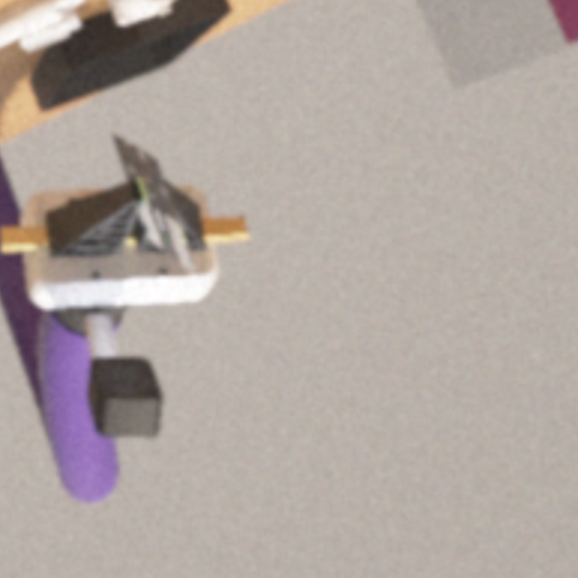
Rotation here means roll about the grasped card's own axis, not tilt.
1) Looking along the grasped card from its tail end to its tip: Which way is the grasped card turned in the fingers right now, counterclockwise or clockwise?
Clockwise
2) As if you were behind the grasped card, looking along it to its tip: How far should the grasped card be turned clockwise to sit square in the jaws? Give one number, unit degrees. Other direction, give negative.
-18
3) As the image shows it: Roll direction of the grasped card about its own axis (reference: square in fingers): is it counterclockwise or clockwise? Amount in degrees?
18° counterclockwise
